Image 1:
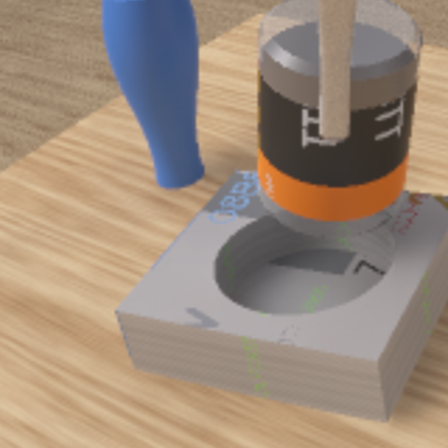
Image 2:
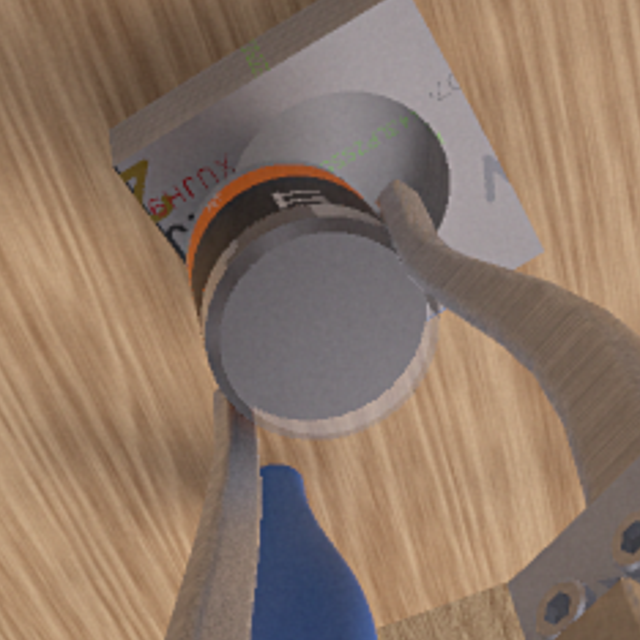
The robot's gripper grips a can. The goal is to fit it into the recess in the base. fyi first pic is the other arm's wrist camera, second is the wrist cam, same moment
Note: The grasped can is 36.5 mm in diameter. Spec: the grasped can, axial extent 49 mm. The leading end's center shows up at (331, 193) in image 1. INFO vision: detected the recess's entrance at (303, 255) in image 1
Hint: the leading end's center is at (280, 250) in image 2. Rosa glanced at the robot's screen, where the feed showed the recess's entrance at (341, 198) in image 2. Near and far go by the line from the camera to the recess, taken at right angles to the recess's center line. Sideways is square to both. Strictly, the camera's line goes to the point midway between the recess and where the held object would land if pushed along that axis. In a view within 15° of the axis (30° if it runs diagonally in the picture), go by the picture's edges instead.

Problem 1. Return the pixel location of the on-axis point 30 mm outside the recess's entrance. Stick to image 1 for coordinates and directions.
(285, 149)

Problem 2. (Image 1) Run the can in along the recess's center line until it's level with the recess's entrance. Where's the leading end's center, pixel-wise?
(335, 223)

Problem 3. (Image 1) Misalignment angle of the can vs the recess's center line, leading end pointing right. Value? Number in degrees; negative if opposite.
-8

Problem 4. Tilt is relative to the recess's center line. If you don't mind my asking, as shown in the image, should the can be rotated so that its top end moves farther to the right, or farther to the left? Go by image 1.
Its top end should move 8° farther to the left.

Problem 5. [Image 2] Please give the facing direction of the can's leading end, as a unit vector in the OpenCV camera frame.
[-0.08, -0.30, 0.95]

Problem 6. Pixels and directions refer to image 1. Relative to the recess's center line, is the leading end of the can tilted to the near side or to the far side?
far side

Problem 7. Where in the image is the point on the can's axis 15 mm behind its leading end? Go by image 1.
(333, 146)

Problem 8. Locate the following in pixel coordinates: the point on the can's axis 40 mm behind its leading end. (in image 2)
(316, 317)

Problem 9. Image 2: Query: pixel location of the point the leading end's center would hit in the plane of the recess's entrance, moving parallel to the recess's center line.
(272, 228)

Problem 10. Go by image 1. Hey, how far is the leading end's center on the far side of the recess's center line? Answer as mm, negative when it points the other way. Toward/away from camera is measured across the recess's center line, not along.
11.9

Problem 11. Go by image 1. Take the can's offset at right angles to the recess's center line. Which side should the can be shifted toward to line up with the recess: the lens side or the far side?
the lens side

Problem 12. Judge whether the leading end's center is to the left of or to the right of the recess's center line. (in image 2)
left

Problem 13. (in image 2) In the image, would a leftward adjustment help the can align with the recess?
No
